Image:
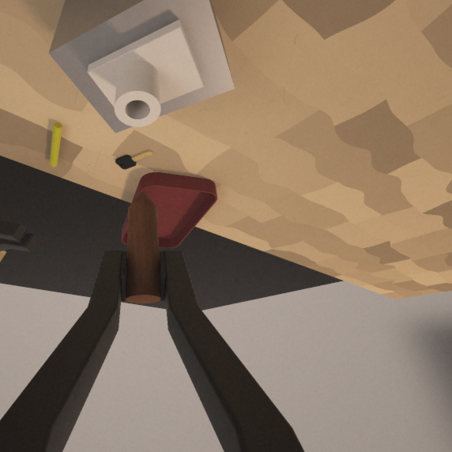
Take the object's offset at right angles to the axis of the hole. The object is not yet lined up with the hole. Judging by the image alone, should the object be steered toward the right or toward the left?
Toward the left
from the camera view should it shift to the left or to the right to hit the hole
to the left
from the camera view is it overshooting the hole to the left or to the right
to the right
